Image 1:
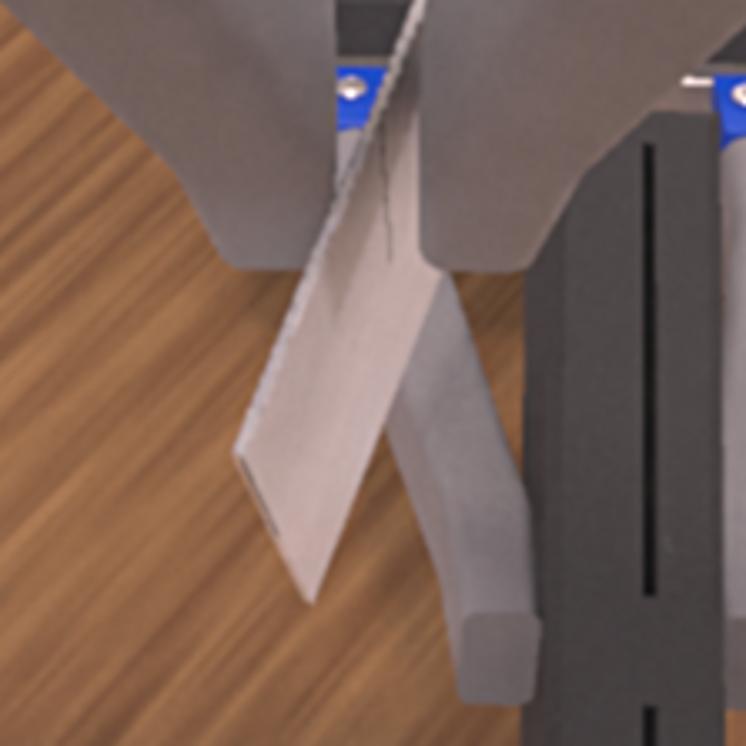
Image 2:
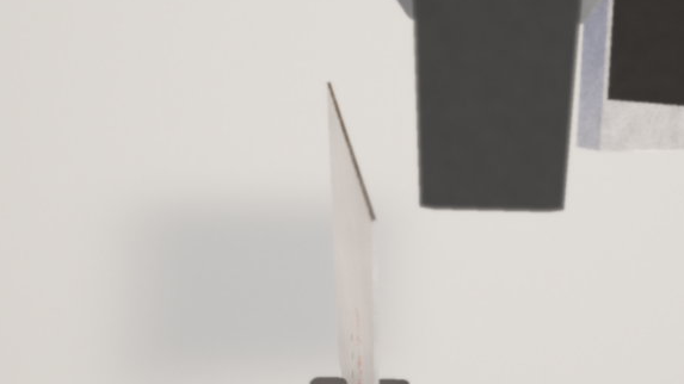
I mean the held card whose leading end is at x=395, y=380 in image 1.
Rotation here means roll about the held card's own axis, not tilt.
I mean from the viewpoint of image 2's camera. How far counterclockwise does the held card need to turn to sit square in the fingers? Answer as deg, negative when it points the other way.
-20

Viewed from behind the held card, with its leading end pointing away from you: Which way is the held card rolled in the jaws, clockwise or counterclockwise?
Clockwise

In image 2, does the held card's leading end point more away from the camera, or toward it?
Toward

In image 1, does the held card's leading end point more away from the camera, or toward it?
Away

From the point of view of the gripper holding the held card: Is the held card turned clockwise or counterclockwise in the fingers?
Clockwise
